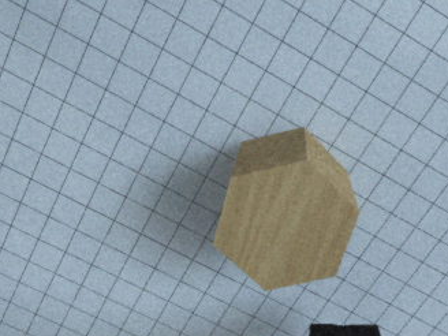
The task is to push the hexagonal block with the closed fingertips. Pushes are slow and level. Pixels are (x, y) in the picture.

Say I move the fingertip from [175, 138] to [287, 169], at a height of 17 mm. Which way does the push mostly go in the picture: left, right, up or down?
right

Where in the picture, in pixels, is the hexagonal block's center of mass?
[285, 204]

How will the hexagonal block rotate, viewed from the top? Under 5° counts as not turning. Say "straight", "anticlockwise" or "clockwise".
clockwise
